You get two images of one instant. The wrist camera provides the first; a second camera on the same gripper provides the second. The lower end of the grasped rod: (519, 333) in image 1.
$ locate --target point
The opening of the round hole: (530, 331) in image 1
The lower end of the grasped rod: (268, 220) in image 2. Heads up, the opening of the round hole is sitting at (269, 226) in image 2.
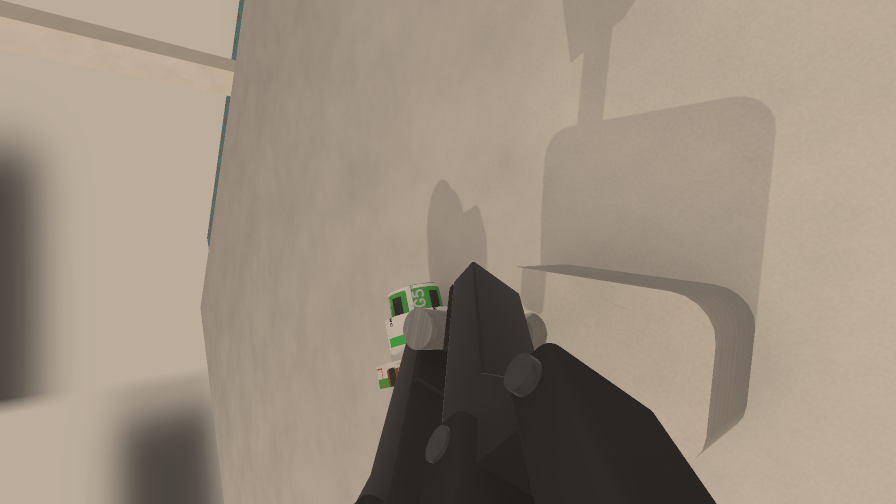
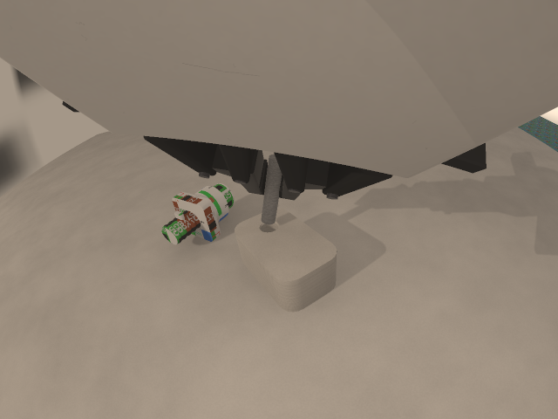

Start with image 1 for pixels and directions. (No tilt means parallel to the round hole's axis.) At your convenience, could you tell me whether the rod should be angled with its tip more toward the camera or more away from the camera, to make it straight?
Toward

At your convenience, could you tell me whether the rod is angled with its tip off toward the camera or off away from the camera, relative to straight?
Away

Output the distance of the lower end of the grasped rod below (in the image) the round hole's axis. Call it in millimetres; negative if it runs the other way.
0.0

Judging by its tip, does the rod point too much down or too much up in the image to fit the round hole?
down

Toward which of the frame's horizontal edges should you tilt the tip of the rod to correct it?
Toward the top edge

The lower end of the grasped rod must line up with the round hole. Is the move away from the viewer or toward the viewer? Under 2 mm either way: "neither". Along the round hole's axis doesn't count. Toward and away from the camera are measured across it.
neither

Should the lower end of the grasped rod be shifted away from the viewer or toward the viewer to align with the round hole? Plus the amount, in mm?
0.0 mm
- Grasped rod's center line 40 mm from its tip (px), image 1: (420, 328)
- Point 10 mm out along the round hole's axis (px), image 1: (506, 336)
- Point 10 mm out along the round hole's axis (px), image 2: (266, 212)
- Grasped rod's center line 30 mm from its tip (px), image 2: (274, 175)
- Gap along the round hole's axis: 4.6 mm
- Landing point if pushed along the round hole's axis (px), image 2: (269, 226)
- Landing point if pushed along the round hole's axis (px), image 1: (530, 331)
